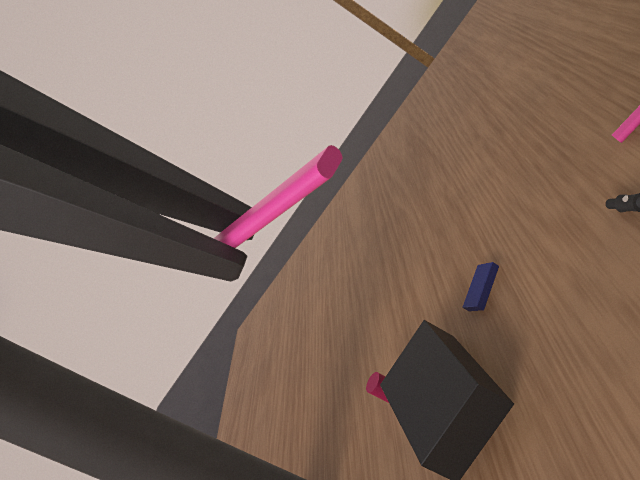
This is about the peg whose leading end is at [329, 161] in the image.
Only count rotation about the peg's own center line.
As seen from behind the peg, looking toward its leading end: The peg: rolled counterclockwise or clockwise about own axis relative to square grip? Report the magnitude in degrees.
12° counterclockwise
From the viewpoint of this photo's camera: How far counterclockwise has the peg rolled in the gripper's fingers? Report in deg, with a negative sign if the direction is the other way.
-12
